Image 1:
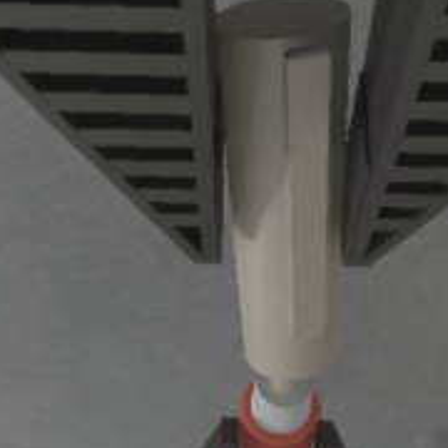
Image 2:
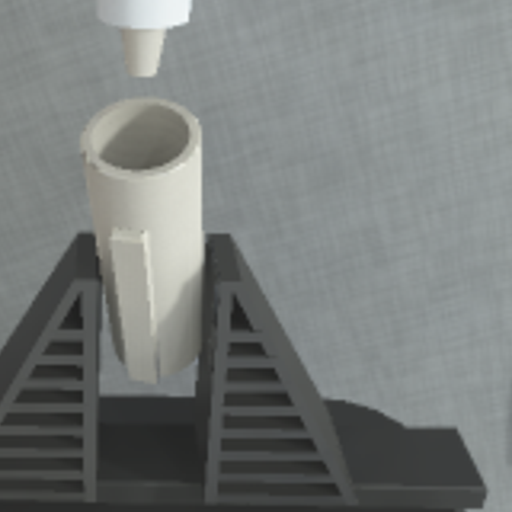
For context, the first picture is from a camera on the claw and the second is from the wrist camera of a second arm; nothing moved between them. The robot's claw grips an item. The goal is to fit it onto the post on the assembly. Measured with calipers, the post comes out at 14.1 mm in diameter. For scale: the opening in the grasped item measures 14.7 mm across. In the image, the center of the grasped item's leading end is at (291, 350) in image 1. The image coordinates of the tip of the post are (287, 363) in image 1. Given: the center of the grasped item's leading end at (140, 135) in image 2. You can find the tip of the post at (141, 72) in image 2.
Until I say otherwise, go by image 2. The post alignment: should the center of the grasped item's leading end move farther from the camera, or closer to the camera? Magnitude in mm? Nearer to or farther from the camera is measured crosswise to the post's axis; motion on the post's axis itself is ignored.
farther, 2.4 mm

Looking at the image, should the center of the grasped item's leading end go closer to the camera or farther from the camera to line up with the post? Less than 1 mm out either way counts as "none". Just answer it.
farther

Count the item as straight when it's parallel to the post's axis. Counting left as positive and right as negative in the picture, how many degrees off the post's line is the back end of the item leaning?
-5°

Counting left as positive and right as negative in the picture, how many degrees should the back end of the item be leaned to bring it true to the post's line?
5°

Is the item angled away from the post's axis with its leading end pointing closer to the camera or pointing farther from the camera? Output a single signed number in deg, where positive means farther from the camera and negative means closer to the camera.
-21

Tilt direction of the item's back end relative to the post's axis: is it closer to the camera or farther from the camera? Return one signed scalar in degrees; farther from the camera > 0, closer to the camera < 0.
21

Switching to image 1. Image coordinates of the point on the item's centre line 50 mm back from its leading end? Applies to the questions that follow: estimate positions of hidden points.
(282, 45)

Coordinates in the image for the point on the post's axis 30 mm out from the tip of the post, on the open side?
(302, 267)

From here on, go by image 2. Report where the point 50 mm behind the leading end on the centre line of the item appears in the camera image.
(156, 328)

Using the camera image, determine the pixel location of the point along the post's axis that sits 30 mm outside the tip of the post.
(135, 252)

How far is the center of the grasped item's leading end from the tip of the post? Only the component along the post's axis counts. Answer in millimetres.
8.8 mm

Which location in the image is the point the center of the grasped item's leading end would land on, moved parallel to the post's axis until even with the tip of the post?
(142, 77)

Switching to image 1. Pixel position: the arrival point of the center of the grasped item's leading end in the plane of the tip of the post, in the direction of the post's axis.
(287, 373)

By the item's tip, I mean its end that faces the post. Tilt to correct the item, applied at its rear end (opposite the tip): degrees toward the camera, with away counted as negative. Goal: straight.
19°

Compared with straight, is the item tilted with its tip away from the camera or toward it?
It's tilted with its tip toward the camera.

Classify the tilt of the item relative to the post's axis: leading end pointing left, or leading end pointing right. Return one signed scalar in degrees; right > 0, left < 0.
9

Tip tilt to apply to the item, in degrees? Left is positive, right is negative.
+9°
